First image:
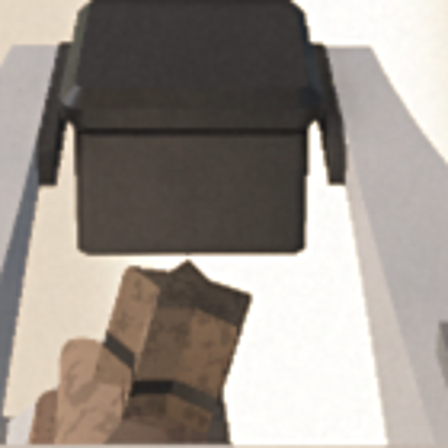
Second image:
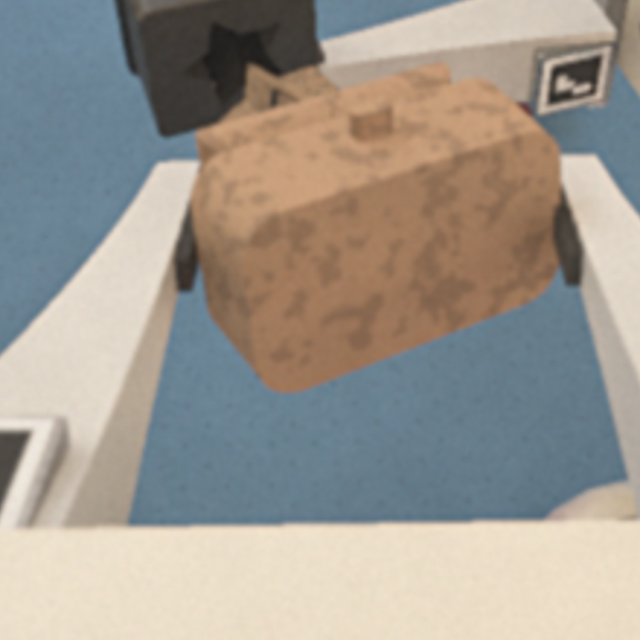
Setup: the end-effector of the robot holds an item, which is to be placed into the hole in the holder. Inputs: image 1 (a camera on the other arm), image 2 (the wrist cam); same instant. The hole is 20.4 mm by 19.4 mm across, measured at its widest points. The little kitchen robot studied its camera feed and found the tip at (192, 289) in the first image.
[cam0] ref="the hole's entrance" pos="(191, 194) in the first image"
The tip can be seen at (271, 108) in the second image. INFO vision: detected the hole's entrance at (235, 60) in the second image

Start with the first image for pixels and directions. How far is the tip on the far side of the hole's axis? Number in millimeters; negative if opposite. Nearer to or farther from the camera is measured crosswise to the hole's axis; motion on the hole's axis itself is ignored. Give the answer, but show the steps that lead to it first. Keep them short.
The first image: tip at (192, 289), hole at (191, 194)
The second image: tip at (271, 108), hole at (235, 60)
Let g be the gap along the axis, d the offset away from the first image's camera, and s the offset to the right in the first image
s ≈ 0.1 mm
In the first image it looks 13.1 mm out along the axis: 0.86 g - 0.51 d = 13.1
In the second image it looks 2.4 mm across the axis (right is positive): -0.98 d - 0.22 s = 2.4
Solving: g = 13.8 mm, d = -2.5 mm
Answer: -2.5

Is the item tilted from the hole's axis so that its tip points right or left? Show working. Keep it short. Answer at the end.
Tip at (192, 289)
20 mm back along its center line: (155, 411)
If it were straight, that would be at (192, 405)
The difference has a component of 36.7 px left
At about 6.85 px/mm, that's 36.7 / 6.85 = 5.4 mm
Its rear end leans asin(5.4 / 20) = 16° that way, so its tip points right
Answer: right

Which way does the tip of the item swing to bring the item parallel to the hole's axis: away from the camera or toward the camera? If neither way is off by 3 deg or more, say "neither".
toward
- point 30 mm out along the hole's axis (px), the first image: (191, 372)
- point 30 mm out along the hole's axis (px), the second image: (285, 177)
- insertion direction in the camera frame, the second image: [-0.35, -0.62, 0.70]
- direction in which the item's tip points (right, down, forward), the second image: [-0.45, -0.37, 0.81]
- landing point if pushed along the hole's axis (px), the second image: (248, 57)
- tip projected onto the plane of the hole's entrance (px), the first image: (192, 204)

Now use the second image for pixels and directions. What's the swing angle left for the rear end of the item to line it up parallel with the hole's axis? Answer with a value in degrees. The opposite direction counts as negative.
10

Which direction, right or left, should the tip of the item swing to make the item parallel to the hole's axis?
right
